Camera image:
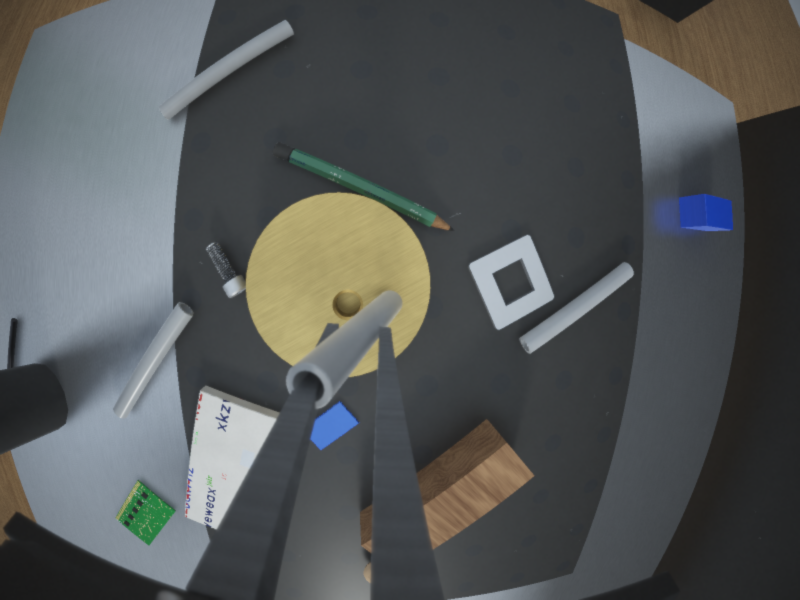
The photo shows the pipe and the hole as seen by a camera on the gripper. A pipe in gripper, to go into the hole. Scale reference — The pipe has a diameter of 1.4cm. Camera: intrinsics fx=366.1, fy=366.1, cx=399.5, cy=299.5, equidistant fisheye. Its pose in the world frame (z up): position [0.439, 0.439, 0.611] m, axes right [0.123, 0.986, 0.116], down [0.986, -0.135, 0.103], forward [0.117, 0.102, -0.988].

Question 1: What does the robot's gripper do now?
Tilt the pipe's back end 17° right and 6° up in the image, pivoting on its tip. Move the pipe 24 mm left and 2 mm down in the image. Then guide it straight in.
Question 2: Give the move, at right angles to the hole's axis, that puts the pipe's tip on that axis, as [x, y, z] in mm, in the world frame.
[-0.9, -23.9, 0.0]
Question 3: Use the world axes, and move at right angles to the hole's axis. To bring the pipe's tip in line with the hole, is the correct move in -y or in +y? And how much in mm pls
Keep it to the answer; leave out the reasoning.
-y, 24 mm
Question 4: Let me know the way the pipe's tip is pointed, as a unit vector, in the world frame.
[-0.06, 0.30, -0.95]
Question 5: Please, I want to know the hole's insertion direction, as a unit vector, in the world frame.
[0.00, 0.00, -1.00]
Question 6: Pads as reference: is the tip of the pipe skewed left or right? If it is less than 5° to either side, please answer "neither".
Right
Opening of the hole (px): (347, 305)
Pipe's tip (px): (390, 302)
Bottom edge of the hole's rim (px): (348, 317)
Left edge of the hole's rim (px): (335, 305)
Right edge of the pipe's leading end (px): (402, 303)
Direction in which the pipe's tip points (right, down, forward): [0.17, -0.20, 0.96]
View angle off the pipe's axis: 17°
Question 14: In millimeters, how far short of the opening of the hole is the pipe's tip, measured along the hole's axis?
Hard to tell when looking along the axis: about 0 to 13 mm. A side view would help.
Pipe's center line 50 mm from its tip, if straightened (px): (400, 315)
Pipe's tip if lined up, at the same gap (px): (347, 307)
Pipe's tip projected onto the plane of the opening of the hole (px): (388, 300)
